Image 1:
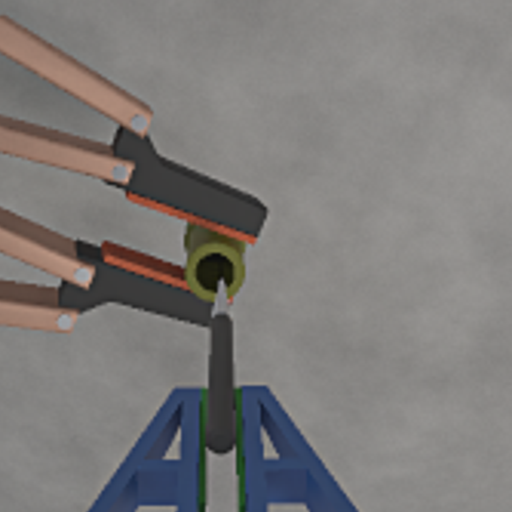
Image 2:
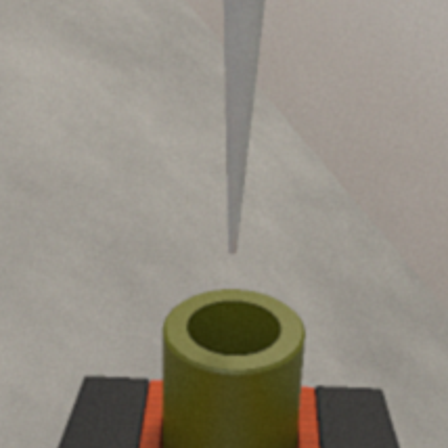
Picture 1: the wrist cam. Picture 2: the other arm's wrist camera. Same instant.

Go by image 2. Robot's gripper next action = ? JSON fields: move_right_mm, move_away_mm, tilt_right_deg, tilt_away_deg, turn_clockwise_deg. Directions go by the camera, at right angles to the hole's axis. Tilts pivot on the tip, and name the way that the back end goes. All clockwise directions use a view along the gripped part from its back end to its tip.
{"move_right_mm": 0.5, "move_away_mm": -1.8, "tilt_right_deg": -1, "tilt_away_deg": 0, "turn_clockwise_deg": 0}
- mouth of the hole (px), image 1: (215, 272)
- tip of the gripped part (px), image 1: (221, 281)
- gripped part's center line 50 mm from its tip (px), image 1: (221, 337)
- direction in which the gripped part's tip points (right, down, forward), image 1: [0.02, -0.16, 0.99]
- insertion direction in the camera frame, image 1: [0.01, -0.16, 0.99]
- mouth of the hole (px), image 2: (233, 327)
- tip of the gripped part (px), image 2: (232, 251)
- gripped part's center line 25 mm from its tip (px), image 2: (241, 50)
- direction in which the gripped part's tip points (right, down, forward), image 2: [0.02, 0.81, 0.58]
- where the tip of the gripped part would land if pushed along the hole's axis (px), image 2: (230, 318)
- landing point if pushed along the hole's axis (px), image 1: (221, 273)
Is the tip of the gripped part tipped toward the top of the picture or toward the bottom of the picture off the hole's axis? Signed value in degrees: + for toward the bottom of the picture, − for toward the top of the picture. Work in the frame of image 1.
-0.5
